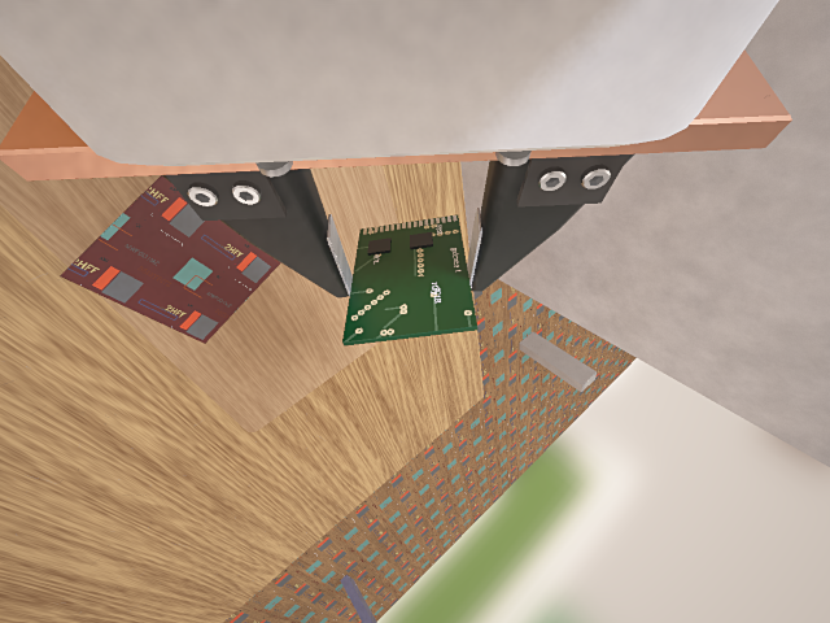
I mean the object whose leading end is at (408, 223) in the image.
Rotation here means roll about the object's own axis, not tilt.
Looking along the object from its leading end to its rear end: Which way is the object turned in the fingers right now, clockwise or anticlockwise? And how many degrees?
Clockwise, 7 degrees
